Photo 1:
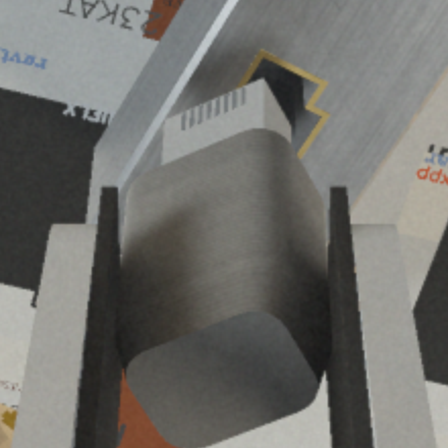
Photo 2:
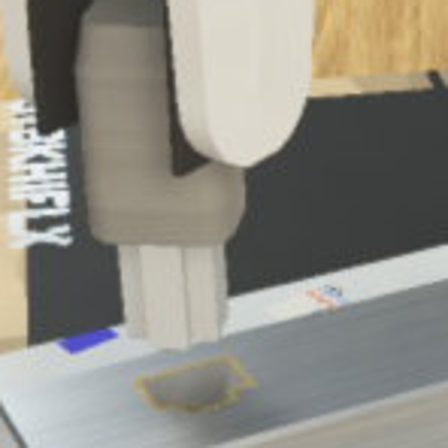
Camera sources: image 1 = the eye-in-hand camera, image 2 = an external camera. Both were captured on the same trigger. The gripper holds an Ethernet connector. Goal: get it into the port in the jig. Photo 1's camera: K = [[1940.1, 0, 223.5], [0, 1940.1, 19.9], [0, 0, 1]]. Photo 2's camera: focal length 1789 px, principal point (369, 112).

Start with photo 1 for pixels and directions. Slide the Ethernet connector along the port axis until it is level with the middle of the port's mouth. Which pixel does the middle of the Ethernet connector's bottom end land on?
(227, 95)
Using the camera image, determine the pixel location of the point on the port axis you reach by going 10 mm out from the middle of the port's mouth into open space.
(265, 161)
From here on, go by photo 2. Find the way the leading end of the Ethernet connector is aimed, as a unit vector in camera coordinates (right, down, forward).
[0.03, 0.92, 0.40]
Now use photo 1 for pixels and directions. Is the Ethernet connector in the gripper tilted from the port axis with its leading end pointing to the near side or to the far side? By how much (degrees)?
near side, 1 deg
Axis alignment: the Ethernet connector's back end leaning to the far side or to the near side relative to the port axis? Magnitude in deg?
far side, 1 deg
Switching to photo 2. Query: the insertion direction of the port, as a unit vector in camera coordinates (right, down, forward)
[0.01, 0.92, 0.39]
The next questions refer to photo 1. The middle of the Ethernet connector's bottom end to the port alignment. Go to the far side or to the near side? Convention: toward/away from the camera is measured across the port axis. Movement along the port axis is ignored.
far side
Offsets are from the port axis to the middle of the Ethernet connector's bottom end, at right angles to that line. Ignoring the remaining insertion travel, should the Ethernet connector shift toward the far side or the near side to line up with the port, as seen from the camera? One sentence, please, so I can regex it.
It should shift toward the far side.
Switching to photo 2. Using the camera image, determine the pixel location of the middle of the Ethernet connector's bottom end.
(178, 327)
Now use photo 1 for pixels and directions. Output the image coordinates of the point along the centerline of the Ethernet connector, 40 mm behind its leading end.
(222, 361)
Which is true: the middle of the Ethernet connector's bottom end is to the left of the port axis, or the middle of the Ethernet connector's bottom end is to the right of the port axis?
left
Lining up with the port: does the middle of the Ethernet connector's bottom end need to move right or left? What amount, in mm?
right, 3.9 mm
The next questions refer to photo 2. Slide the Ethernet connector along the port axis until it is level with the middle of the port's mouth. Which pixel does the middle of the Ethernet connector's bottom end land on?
(180, 366)
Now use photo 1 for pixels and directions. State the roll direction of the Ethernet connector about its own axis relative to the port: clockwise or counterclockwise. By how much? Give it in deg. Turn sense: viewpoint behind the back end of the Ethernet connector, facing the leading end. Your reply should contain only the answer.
clockwise, 34 deg
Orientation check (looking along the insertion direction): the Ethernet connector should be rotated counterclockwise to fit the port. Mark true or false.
True
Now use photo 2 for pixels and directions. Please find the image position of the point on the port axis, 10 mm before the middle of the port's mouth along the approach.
(190, 312)
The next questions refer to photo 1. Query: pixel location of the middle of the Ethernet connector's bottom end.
(227, 122)
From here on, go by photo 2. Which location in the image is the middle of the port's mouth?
(194, 382)
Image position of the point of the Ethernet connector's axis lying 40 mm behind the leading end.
(153, 31)
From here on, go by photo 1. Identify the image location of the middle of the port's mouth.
(264, 113)
